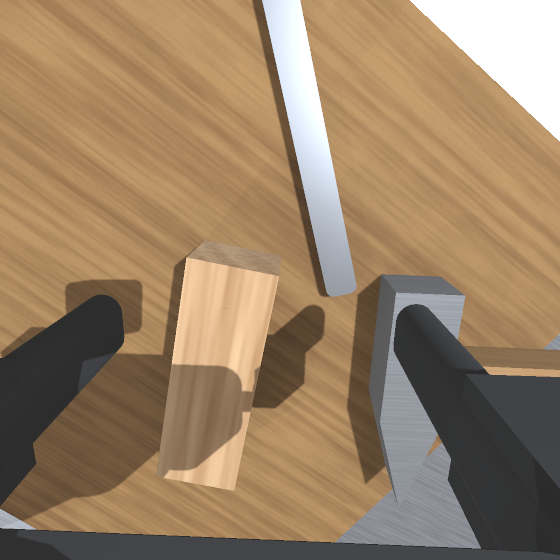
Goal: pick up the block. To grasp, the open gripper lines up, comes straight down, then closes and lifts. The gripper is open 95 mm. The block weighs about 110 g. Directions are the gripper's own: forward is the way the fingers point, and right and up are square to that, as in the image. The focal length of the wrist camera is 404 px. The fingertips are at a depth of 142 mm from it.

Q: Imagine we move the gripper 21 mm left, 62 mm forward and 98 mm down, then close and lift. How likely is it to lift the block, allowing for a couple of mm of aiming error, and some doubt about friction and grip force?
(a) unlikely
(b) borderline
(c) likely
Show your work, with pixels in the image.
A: Open fingertips: (146, 438) and (312, 445)
Their height above the table: 13 mm
Way in: clear.
The fingers overlap it by 26 mm from their tips.
Width at the pads: 41 mm
Once gripped, the pads press on it head-on.
Weight: about 110 g
Center of mass: (219, 364), 54 mm horizontally from the middle of where it's gripped
The pads can hold that.
Answer: c

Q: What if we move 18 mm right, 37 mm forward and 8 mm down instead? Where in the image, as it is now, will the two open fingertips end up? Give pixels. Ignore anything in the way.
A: (198, 310) and (411, 316)

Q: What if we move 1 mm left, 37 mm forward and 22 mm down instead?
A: (159, 337) and (367, 344)
